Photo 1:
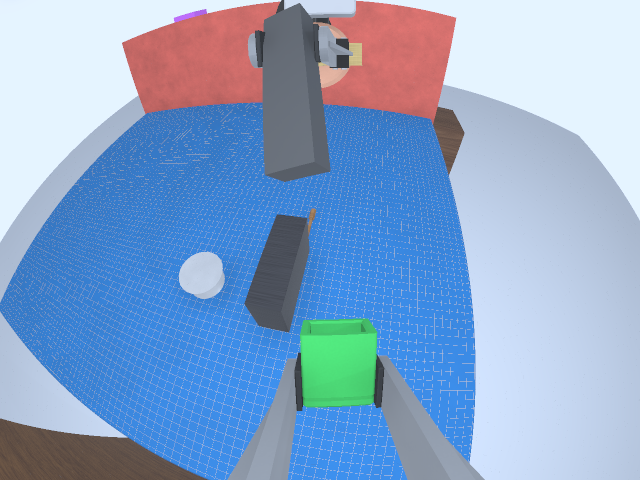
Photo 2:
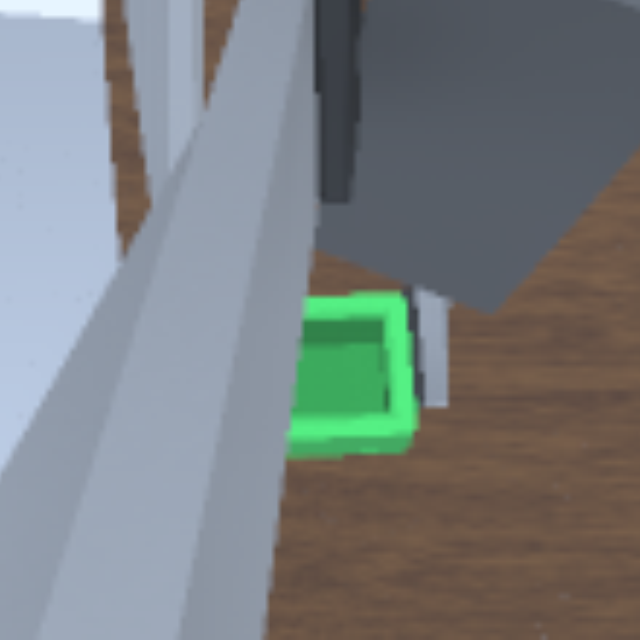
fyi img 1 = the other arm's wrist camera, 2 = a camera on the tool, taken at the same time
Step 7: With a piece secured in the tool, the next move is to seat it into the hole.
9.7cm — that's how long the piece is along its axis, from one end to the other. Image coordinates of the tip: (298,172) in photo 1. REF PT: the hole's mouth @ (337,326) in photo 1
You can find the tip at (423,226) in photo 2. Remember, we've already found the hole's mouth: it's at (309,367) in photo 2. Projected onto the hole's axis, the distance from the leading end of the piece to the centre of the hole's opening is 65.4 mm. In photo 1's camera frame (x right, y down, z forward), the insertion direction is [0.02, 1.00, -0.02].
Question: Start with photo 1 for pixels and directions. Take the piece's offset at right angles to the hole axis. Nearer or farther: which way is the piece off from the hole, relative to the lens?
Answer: Nearer
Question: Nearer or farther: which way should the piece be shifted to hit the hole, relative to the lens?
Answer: Farther
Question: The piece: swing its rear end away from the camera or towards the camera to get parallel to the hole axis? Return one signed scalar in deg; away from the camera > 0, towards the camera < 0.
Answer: 0
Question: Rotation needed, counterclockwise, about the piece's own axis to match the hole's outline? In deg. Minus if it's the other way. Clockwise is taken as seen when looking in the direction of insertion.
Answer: 25
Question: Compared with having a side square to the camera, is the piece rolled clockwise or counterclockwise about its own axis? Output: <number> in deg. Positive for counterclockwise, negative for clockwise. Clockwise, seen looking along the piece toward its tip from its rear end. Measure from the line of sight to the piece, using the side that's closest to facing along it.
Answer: -28
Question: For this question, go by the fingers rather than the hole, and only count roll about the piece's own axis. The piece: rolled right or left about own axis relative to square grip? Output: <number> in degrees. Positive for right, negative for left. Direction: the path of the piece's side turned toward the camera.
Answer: -20
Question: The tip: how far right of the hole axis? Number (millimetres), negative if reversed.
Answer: -15.6
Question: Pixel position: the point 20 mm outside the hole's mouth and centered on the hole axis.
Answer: (337,281)
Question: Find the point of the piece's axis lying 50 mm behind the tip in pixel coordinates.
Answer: (291,76)
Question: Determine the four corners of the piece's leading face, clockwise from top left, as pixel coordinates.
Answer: (264,175), (314,161), (330,171), (284,182)
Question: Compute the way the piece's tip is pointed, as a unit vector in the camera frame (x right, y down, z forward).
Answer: [0.09, 1.00, -0.03]
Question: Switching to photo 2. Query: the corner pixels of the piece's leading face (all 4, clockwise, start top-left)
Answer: (358,138), (534,204), (492,314), (309,246)
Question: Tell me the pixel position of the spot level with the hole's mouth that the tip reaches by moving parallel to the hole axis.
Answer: (407,318)
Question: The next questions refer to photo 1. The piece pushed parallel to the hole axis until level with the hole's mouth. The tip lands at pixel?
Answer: (300,332)
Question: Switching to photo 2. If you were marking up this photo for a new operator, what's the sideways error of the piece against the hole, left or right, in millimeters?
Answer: Right, 14.8 mm
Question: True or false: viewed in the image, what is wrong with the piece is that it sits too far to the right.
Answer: True
